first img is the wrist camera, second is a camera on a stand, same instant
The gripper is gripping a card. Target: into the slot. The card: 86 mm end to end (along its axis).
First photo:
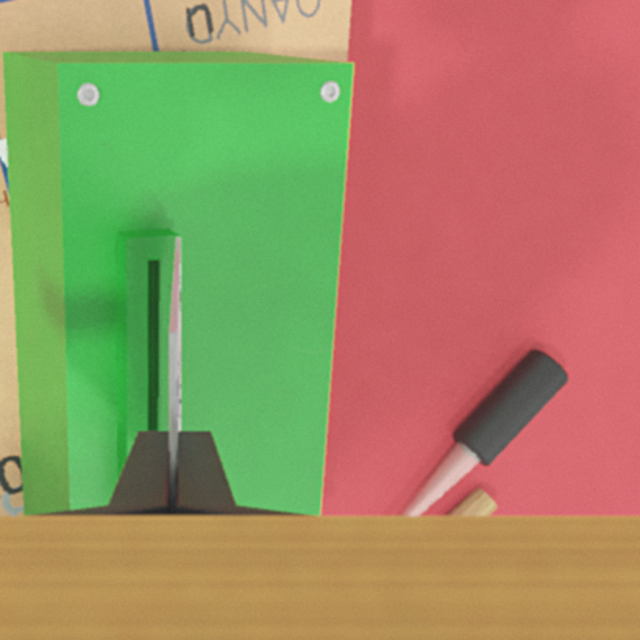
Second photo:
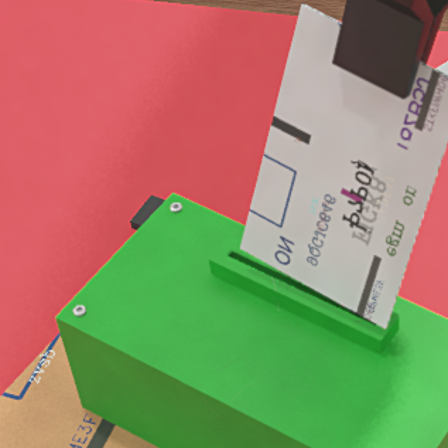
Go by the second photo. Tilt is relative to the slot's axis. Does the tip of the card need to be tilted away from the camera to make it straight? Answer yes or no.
yes
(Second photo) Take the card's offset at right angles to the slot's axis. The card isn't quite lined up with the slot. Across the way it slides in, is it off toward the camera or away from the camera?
toward
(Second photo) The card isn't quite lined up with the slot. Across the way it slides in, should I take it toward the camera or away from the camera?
away
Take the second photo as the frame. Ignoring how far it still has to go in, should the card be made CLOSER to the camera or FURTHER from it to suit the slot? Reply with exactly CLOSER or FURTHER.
FURTHER
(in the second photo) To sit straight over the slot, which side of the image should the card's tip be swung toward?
Right
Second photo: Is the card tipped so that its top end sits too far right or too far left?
right
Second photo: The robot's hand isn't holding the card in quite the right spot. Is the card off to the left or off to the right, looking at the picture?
It's off to the right.
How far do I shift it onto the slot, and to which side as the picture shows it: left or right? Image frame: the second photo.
3.0 mm to the left
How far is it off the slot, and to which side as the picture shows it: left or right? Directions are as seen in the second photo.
3.0 mm to the right
